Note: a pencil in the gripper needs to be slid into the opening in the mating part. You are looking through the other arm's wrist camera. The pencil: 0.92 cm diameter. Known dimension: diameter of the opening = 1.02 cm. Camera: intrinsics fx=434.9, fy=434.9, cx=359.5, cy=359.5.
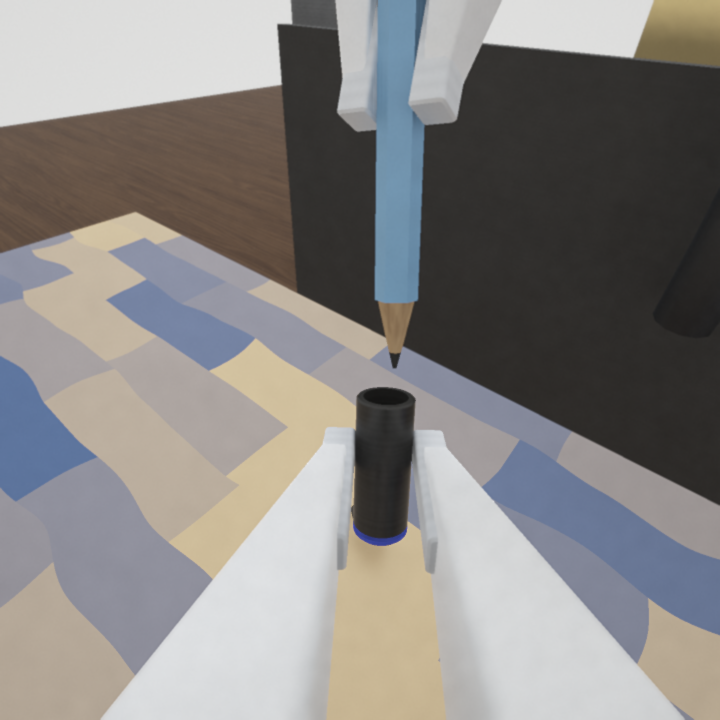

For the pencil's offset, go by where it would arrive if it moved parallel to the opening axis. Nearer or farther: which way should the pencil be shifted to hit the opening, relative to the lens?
Nearer
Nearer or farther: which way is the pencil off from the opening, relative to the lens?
Farther
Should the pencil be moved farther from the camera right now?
No
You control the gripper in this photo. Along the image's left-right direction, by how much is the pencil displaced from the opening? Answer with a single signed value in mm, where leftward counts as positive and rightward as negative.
-1.6 mm
